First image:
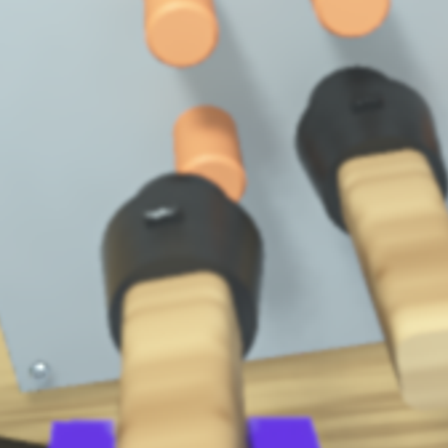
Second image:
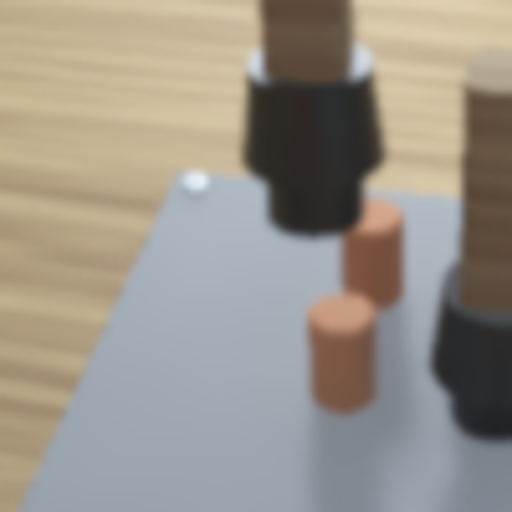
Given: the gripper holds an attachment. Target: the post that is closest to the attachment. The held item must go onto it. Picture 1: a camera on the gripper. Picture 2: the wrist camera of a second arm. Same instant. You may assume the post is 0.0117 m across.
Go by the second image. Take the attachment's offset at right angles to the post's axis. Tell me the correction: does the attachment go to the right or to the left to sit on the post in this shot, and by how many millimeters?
To the right, 3.6 millimeters
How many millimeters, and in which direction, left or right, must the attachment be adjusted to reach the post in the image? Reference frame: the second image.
3.6 mm, right
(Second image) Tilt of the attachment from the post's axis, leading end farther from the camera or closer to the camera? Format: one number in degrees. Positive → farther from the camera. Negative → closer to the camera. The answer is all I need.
-5.8
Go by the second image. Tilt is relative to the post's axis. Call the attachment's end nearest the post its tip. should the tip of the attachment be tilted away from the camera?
yes
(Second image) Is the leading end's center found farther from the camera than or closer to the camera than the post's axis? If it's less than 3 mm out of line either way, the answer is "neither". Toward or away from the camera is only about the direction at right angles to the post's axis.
Farther
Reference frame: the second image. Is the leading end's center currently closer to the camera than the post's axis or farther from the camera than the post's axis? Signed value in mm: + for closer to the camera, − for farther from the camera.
-6.3
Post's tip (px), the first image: [211, 186]
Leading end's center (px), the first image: [181, 218]
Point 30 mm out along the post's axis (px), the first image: [226, 299]
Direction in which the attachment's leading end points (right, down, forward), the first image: [0.09, -0.33, 0.94]
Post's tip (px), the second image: [341, 312]
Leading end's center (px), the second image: [316, 214]
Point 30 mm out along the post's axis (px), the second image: [337, 165]
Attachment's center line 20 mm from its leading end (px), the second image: [311, 106]
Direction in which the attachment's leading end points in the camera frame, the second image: [0.05, 0.87, 0.50]
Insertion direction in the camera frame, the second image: [0.05, 0.81, 0.58]
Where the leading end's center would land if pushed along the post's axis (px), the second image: [319, 289]
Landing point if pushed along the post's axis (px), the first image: [177, 164]
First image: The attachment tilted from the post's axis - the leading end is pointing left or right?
Right
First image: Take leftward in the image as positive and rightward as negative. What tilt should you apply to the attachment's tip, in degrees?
1.9°
